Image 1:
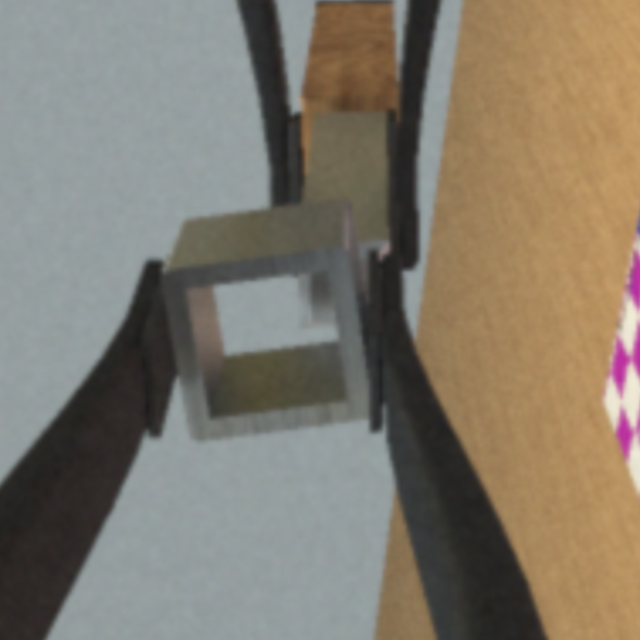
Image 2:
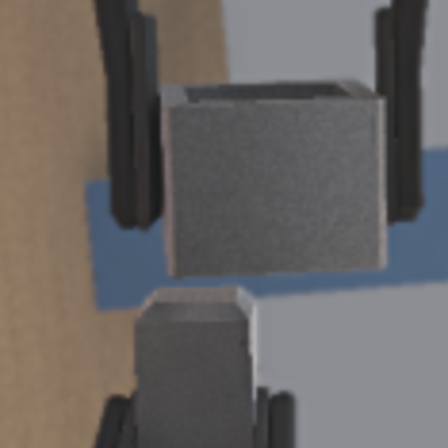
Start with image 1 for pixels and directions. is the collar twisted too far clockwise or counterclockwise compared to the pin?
counterclockwise

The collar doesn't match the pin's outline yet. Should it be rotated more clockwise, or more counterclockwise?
It should be rotated more clockwise.

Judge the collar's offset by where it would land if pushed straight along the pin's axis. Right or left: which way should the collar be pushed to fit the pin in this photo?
It should be pushed to the right.

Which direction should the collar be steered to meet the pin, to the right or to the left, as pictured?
It should be steered to the right.

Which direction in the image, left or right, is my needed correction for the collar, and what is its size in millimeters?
Right, 10 mm

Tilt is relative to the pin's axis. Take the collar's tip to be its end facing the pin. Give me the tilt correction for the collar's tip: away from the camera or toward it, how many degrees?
Toward the camera, 2°

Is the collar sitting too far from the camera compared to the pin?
No

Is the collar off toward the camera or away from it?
toward

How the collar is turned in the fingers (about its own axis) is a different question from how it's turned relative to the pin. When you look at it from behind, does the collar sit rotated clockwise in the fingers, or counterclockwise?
counterclockwise

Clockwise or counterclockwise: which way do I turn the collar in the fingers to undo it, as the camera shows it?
clockwise
